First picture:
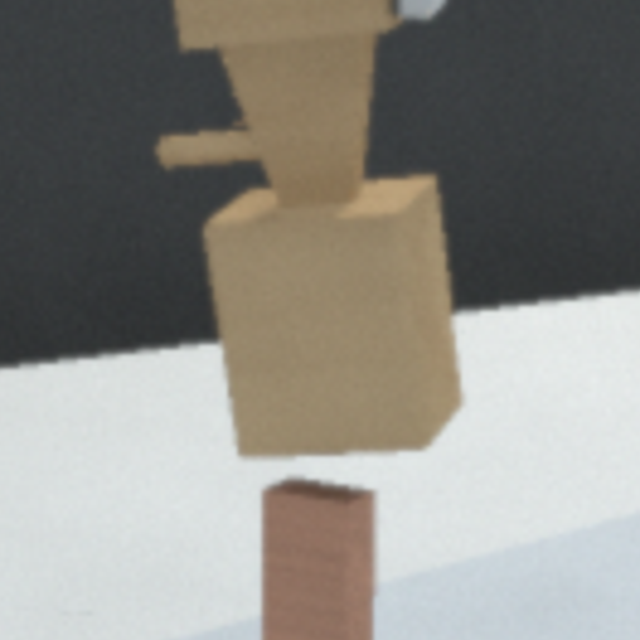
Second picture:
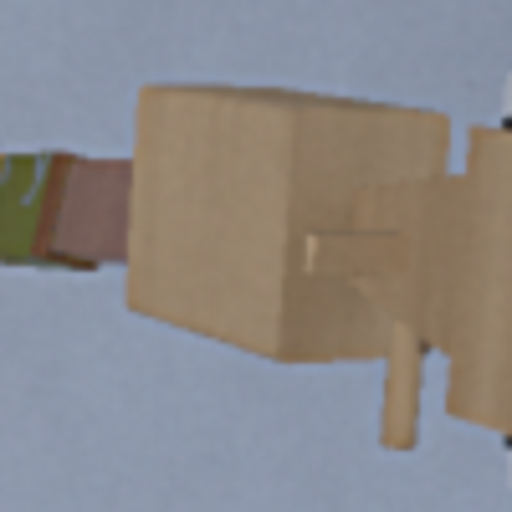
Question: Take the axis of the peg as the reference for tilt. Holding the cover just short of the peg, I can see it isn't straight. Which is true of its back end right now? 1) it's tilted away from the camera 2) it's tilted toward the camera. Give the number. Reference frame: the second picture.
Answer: 1
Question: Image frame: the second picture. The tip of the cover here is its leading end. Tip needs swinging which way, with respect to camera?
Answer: Away from the camera.
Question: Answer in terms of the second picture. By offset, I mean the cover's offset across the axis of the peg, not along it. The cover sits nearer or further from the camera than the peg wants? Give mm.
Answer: Nearer, 6.2 mm.
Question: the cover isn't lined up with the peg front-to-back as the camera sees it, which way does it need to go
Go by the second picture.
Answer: back, away from the camera
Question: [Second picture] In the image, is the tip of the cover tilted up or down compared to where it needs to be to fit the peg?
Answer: up
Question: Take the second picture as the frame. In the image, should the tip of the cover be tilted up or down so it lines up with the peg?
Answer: down
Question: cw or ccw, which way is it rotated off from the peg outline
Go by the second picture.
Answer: ccw
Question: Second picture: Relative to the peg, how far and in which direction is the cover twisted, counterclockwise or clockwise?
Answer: It's twisted 14° counterclockwise.
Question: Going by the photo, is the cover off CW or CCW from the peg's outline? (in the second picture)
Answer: It's off 14° CCW.
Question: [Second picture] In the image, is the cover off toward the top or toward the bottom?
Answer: Top
